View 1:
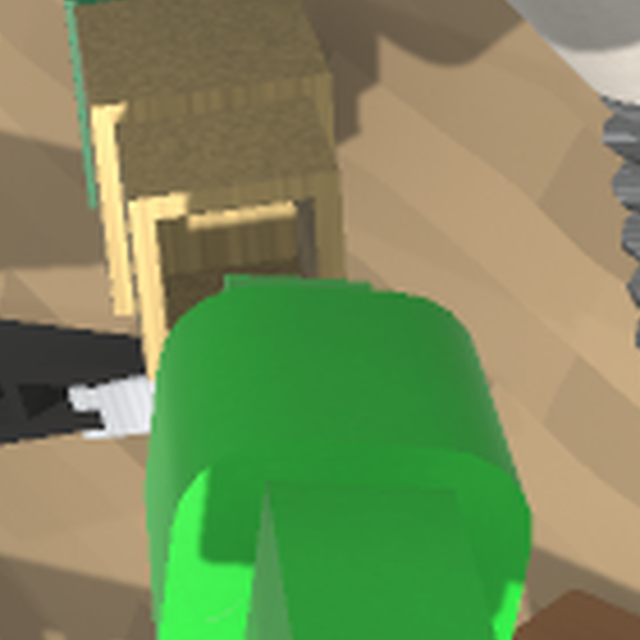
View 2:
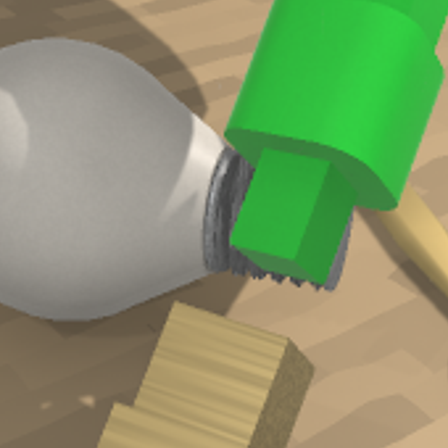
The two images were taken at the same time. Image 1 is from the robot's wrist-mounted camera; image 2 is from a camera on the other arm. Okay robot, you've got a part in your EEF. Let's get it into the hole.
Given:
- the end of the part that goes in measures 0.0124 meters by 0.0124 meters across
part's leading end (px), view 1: (288, 337)
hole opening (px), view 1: (241, 279)
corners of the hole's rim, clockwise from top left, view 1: (157, 222), (314, 200), (322, 335), (172, 355)
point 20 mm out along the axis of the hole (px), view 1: (270, 387)
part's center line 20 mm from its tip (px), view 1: (312, 459)
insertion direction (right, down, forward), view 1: [0.03, -0.53, 0.85]
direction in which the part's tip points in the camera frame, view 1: [0.07, -0.53, 0.84]
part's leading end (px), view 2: (277, 264)
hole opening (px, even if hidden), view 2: (248, 336)
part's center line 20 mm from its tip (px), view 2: (319, 151)
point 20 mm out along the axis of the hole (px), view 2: (292, 221)
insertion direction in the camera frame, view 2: [-0.35, 0.93, -0.10]
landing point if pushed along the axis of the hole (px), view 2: (248, 339)
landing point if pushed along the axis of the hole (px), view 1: (268, 269)

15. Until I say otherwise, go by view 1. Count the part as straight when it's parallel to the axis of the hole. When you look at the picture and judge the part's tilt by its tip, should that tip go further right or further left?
The tip should go further left.

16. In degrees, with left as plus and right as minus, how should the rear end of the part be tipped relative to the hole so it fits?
-3°

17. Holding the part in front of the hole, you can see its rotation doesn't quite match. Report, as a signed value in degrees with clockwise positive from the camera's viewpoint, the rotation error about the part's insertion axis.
+11 degrees

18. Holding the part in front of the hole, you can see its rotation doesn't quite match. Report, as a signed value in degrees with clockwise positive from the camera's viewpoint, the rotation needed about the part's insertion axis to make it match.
-11 degrees

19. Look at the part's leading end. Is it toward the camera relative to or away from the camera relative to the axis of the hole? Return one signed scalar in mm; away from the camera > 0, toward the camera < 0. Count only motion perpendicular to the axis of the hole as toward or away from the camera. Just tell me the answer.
-0.3

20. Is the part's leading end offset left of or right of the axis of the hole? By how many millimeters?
right, 2.6 mm

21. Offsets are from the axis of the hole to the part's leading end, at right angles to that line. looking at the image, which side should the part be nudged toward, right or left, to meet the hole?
left

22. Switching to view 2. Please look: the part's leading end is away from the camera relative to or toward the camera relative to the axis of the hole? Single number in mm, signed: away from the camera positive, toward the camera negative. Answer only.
2.6

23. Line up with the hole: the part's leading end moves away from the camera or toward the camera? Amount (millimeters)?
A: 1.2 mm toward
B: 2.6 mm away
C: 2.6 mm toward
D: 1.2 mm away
C
